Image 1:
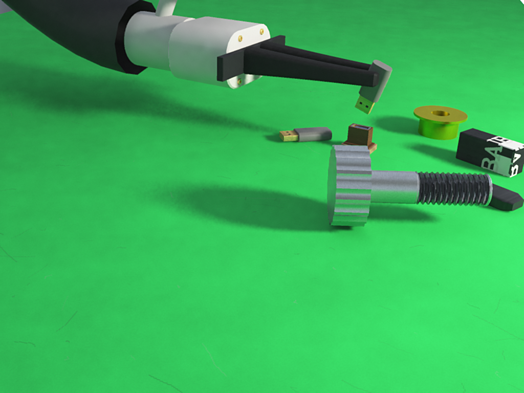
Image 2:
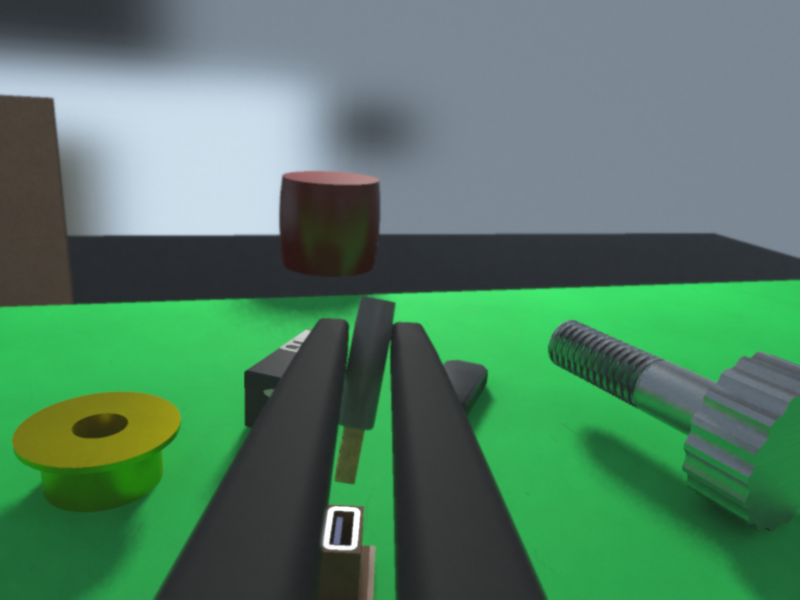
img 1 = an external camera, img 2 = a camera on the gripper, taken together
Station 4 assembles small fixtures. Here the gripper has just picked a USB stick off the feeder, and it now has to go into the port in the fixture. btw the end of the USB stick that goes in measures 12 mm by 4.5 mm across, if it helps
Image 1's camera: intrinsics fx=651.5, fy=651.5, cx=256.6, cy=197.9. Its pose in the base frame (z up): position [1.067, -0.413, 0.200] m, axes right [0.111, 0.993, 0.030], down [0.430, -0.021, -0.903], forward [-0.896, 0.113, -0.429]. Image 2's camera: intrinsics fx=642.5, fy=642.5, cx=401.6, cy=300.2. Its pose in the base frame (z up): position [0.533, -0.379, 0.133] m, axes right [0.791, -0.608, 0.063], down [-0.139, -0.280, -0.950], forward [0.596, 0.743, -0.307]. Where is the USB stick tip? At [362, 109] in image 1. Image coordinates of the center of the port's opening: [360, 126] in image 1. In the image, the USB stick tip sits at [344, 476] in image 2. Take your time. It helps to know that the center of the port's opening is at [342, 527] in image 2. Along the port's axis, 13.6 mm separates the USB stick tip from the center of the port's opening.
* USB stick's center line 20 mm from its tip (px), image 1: [372, 88]
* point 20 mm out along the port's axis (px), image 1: [363, 101]
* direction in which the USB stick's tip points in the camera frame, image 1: [-0.26, 0.71, 0.65]
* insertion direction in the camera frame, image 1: [-0.03, 0.90, 0.43]
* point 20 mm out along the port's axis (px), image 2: [345, 451]
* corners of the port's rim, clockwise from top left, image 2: [333, 509], [355, 510], [351, 546], [328, 545]
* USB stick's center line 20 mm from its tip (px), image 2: [361, 388]
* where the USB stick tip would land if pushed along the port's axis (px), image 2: [342, 528]
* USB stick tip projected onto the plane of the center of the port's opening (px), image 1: [360, 126]
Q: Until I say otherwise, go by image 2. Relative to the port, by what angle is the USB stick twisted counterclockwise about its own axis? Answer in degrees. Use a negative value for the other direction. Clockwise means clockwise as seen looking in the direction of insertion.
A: +1
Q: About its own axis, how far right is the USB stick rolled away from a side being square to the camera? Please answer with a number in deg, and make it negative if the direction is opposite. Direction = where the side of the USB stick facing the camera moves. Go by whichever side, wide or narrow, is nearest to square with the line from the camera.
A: +2
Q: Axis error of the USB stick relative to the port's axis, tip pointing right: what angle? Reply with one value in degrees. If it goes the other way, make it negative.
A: -8
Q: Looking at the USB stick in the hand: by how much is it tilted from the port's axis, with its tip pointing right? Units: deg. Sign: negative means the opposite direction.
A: -8
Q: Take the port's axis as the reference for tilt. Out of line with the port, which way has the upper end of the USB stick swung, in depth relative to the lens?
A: Away from the lens
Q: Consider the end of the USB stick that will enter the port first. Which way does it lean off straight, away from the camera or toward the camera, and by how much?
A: Toward the camera, 20°
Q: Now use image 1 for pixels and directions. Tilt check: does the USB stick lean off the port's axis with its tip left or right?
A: left
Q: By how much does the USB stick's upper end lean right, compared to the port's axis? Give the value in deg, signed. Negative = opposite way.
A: +16
